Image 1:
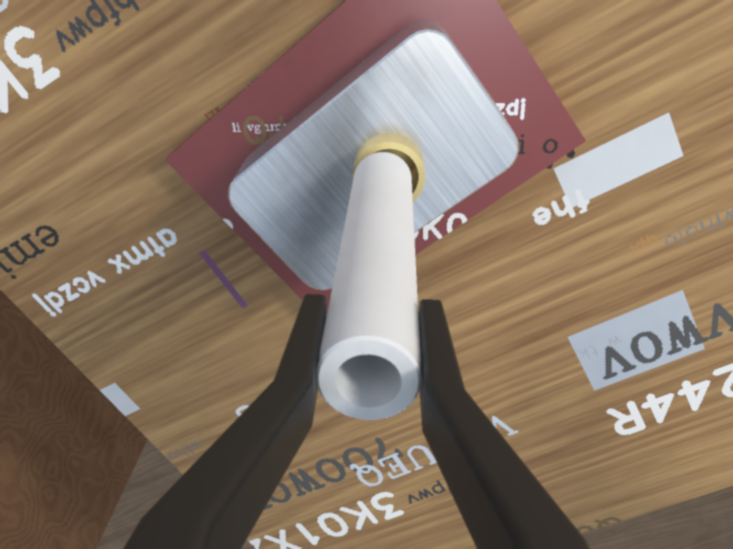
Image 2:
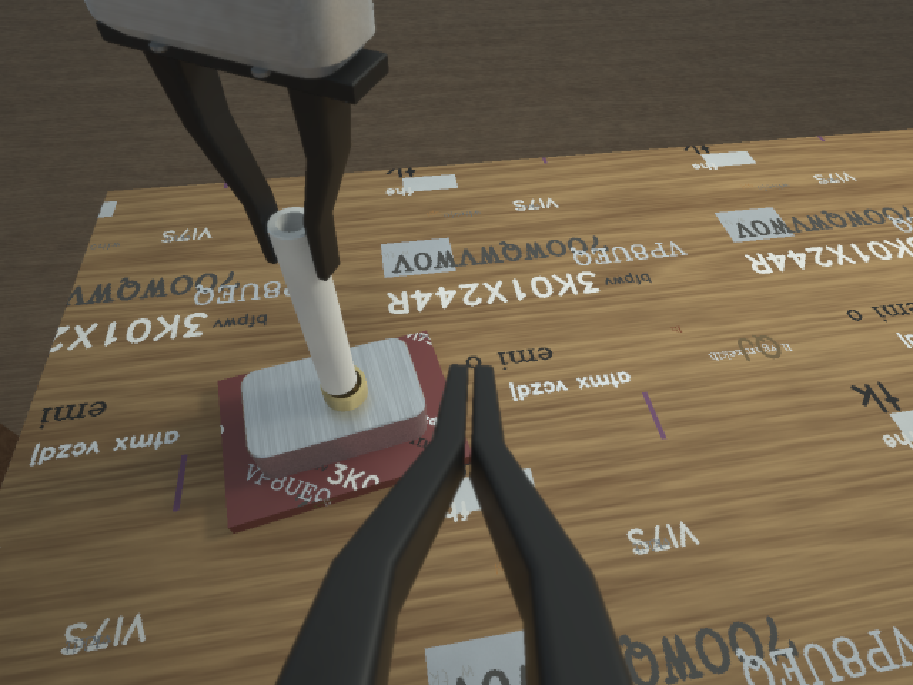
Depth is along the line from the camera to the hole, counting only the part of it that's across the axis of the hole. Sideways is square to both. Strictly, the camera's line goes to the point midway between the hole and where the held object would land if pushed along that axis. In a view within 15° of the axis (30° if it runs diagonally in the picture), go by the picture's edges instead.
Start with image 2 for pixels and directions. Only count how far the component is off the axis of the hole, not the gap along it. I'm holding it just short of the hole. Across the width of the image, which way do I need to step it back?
To the right.
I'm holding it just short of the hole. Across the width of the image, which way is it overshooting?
To the left.
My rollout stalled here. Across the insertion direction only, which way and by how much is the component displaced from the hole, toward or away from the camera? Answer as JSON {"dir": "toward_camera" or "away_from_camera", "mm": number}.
{"dir": "away_from_camera", "mm": 1.2}
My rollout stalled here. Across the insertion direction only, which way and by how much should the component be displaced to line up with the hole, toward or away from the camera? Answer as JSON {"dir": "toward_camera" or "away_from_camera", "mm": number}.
{"dir": "toward_camera", "mm": 1.2}
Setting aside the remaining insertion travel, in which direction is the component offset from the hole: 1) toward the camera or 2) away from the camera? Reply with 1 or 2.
2
